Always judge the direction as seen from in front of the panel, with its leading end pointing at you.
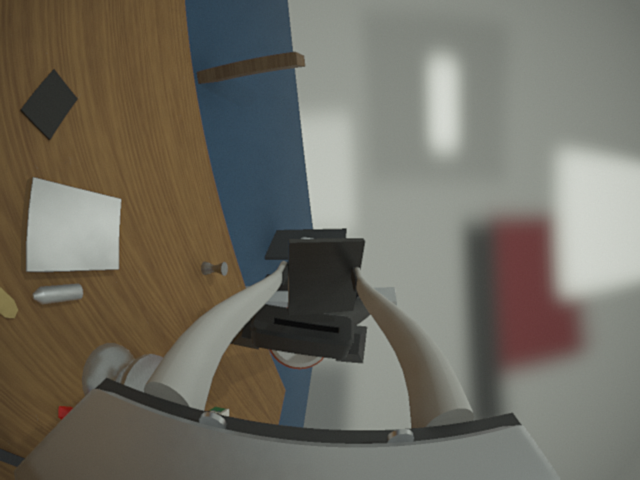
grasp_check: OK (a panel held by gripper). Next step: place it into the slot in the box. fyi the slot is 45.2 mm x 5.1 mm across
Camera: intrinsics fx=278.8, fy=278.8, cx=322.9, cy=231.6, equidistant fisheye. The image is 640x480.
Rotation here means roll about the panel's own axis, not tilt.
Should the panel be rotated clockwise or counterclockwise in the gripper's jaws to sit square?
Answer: Counterclockwise
